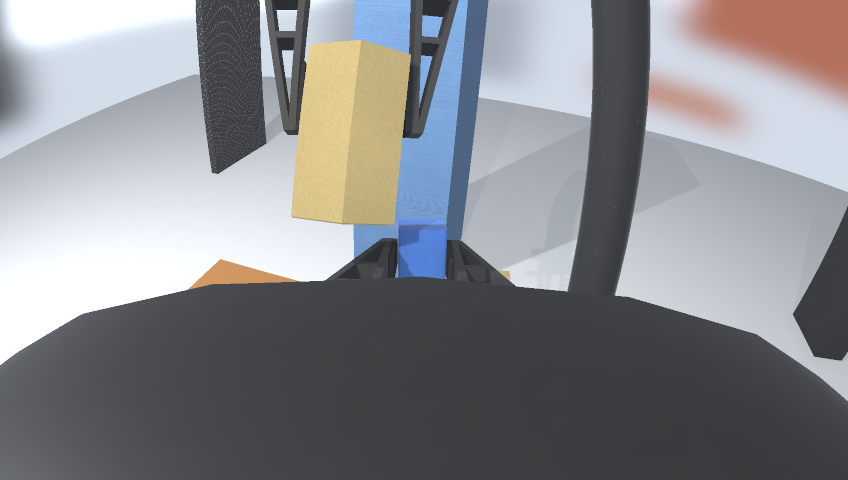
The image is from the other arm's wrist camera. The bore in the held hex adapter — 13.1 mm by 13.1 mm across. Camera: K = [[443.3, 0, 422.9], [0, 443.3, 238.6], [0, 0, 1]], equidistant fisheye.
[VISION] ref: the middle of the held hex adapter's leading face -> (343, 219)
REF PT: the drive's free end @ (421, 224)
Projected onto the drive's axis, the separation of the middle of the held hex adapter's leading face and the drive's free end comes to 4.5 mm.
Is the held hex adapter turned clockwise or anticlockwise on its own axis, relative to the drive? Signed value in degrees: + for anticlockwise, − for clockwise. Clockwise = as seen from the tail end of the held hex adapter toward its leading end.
4
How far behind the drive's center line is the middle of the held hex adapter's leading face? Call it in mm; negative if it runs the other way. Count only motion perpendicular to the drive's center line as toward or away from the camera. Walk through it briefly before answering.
Leading end at (343, 219), drive at (421, 224)
Gap along the axis ≈ 4.5 mm
Pushed straight on, it lands at (343, 237)
Its miss has a component of 13.7 px toward the viewer
Scale that way ≈ 0.95 px/mm
Offset = 13.7 / 0.95 = 14.4 mm
Answer: -14.4
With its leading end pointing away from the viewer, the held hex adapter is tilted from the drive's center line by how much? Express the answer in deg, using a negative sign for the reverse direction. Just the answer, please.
-8
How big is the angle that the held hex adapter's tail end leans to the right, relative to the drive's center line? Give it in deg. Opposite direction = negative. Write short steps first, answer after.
Leading end at (343, 219)
30 mm back along its center line: (355, 93)
If it were straight, that would be at (343, 90)
The difference has a component of 10.4 px to the right
At about 4.29 px/mm, that's 10.4 / 4.29 = 2.4 mm
Its tail end leans asin(2.4 / 30) = 5° that way, so its leading end points to the left
Answer: 5
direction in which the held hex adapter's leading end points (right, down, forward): [-0.10, 0.99, 0.11]
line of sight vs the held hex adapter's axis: 85°
